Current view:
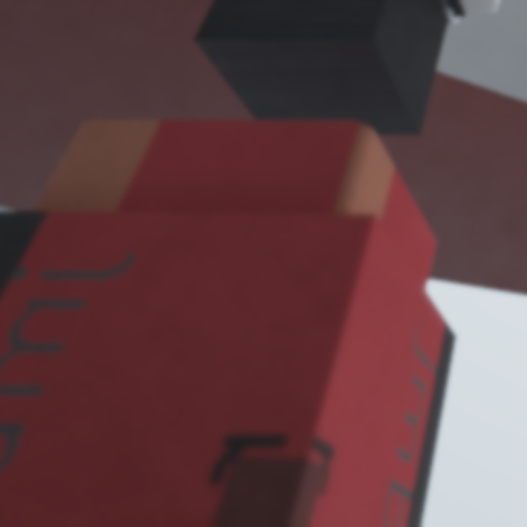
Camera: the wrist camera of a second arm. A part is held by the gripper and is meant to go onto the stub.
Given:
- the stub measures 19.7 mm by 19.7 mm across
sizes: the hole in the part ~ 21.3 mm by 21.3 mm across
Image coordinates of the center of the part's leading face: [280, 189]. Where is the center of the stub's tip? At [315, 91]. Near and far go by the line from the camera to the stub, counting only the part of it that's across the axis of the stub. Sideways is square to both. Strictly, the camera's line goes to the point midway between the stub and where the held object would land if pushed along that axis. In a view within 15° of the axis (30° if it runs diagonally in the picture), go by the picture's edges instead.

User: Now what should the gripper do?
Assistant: It's lined up and straight, so slide it straight on.

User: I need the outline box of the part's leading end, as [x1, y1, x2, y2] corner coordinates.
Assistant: [73, 117, 440, 245]

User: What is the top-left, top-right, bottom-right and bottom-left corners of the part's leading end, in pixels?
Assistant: [73, 117], [370, 119], [440, 245], [210, 243]

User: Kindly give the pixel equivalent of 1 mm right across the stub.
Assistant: 9.1

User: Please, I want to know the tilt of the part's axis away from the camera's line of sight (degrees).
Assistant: 66°

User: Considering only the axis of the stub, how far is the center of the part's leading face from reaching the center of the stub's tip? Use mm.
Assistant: 12.7 mm

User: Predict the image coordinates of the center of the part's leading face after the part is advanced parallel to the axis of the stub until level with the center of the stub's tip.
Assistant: [315, 91]

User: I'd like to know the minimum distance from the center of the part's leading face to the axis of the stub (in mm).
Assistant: 0.0 mm
